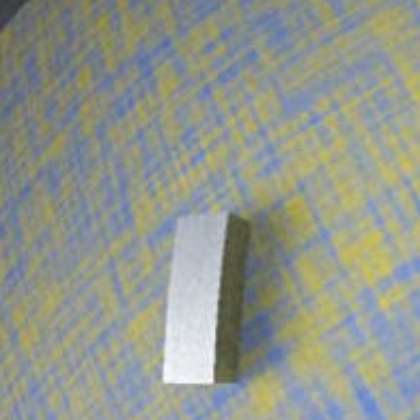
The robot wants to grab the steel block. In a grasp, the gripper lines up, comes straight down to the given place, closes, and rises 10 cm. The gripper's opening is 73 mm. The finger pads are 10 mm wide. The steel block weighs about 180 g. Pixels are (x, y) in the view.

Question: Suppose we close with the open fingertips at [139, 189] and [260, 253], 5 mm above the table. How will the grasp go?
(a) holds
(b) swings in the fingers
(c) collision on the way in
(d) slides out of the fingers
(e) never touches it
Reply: d
